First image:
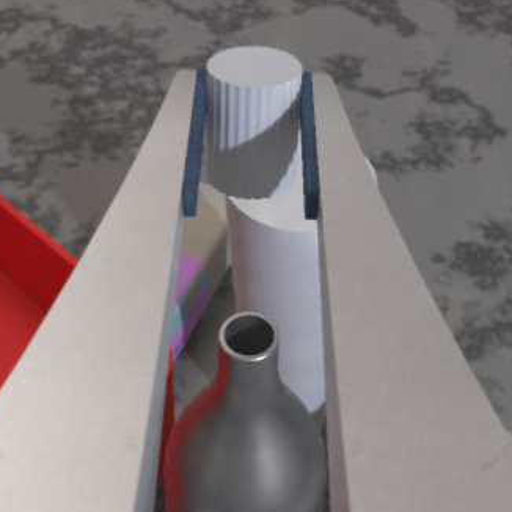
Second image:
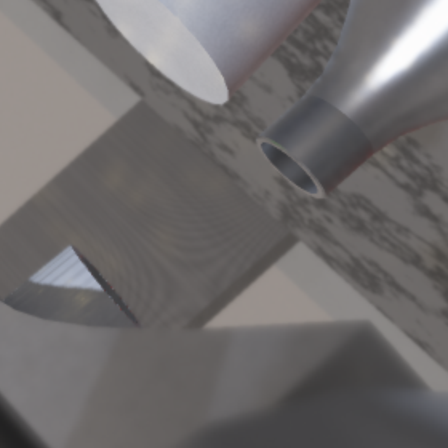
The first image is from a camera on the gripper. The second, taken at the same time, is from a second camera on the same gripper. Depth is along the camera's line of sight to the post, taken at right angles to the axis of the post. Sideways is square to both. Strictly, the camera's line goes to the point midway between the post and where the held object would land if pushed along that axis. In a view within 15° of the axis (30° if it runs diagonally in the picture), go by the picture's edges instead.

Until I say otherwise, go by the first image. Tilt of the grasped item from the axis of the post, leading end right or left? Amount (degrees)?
0°
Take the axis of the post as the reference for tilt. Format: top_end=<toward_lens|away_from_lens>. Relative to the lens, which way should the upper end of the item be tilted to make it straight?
top_end=toward_lens
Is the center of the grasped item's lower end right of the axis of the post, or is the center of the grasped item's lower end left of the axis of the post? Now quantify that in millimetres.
left, 0.5 mm
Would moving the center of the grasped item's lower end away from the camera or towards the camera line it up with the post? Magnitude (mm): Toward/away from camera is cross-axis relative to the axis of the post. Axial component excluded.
towards, 12.8 mm
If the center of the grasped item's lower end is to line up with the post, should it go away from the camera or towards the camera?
towards
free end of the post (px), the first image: (249, 334)
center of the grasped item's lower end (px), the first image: (251, 174)
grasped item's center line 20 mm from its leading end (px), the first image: (253, 83)
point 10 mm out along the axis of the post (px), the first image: (250, 300)
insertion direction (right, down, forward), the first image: [-0.03, 0.85, 0.52]
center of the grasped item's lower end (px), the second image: (108, 288)
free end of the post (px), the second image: (288, 168)
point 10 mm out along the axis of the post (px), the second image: (239, 212)
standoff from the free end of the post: 31.8 mm
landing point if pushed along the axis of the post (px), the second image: (251, 160)
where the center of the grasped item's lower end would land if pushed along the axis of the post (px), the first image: (248, 287)
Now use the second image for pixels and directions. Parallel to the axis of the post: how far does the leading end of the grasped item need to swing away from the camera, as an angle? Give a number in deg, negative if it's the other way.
+7
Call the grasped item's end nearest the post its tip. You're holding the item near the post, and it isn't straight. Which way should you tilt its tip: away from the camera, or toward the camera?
away
